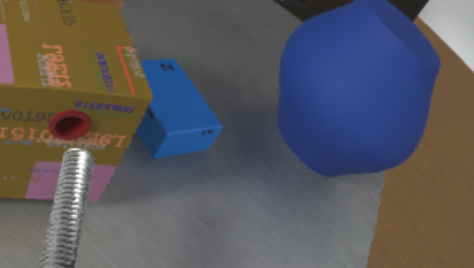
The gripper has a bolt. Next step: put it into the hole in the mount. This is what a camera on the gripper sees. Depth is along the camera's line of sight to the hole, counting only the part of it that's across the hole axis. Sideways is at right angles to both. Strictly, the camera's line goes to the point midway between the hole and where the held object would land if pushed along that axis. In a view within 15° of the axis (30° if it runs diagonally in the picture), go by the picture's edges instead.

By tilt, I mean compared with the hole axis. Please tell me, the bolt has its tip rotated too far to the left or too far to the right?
Too far to the right.
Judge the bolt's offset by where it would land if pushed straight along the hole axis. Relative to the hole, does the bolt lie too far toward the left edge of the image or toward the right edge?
It lies too far toward the right edge.
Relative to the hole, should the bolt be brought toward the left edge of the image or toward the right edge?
It should be brought toward the left edge.
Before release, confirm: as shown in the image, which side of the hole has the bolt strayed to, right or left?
Right
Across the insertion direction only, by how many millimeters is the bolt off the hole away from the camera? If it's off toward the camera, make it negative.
-3.7 mm
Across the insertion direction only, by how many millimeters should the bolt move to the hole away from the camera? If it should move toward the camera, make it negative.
+3.7 mm
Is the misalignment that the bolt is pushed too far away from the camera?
No
